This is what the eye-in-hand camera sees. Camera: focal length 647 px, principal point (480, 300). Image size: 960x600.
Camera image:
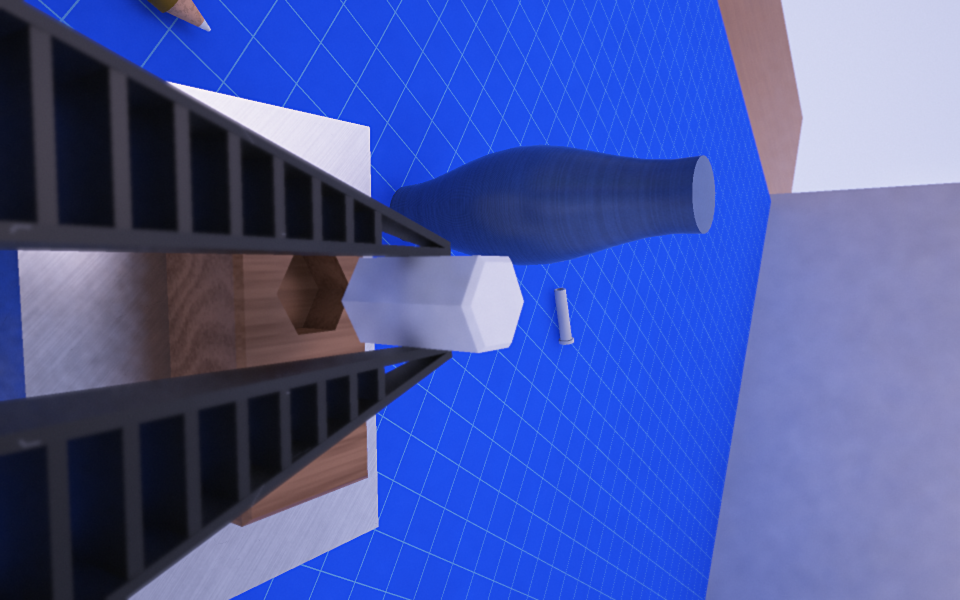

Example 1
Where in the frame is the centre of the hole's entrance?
(316, 291)
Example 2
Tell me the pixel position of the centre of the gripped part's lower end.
(373, 298)
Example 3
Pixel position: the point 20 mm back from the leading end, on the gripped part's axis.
(446, 301)
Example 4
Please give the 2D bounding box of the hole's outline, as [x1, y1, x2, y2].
[278, 250, 349, 334]
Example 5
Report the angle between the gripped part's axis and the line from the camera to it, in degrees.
45.4
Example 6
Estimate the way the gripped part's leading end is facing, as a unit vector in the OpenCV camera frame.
[-0.82, -0.03, 0.58]
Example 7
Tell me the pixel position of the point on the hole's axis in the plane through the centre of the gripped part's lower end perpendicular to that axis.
(375, 293)
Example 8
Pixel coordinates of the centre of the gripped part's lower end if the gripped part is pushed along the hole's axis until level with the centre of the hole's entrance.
(313, 296)
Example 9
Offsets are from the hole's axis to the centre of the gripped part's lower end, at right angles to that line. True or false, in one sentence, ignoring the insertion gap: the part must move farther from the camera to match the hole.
True, it must move farther from the camera.
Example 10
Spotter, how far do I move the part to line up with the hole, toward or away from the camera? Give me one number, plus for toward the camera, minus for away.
-0.6 mm
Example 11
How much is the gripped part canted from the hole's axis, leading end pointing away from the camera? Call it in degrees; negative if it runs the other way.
0.0
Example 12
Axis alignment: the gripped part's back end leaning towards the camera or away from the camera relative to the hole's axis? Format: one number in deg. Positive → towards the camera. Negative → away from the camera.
0.0
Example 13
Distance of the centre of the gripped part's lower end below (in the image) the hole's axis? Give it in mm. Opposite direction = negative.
+1.2
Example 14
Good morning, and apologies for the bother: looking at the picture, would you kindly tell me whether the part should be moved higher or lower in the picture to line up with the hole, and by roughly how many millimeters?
Higher, by 1.2 mm
